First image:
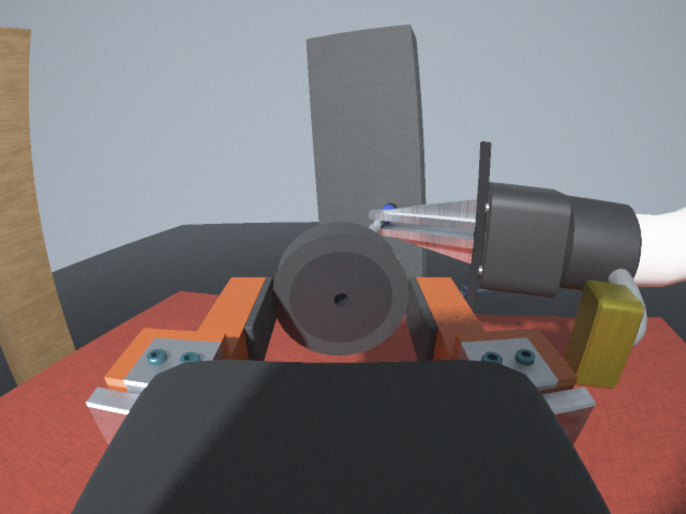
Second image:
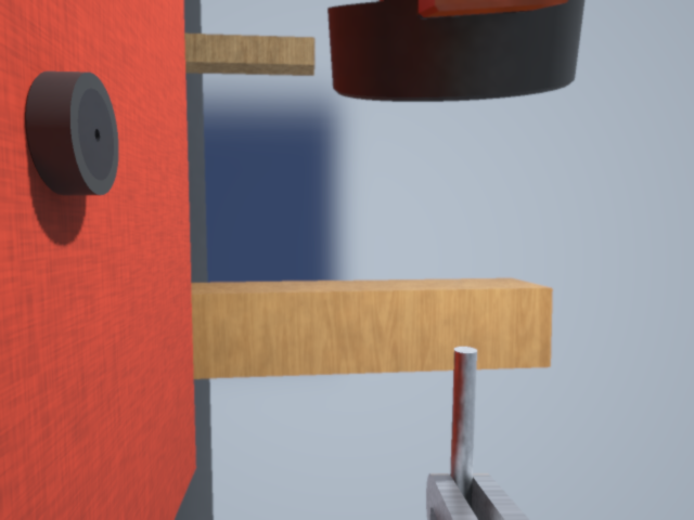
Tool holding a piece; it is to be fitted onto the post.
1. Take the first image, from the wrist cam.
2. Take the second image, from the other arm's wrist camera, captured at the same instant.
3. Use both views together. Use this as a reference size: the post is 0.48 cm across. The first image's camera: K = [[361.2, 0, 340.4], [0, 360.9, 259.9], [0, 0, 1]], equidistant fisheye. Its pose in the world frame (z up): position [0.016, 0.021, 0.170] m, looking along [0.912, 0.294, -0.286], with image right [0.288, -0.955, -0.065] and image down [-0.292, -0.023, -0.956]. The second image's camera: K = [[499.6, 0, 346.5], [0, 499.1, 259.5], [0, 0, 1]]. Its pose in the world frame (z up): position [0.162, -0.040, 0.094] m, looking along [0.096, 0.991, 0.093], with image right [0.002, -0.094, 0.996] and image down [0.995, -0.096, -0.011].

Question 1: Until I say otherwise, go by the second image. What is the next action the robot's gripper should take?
Tilt the piece's tail end 19.0° to the far side, pivoting on its leading end. Shift the piece 5 mm right and 2 mm to the far side. Then slide it straight on.
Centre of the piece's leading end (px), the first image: [339, 281]
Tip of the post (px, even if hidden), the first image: [368, 234]
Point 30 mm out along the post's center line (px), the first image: [354, 250]
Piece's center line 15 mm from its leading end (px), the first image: [341, 299]
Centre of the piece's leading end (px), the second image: [448, 84]
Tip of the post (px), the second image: [465, 349]
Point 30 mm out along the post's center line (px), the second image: [470, 209]
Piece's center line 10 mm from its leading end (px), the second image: [450, 30]
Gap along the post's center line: 55 mm
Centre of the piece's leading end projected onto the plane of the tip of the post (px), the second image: [441, 350]
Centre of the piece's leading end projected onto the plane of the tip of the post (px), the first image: [368, 244]
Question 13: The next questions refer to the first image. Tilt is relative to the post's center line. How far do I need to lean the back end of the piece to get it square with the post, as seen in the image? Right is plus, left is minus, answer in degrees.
-18.5°
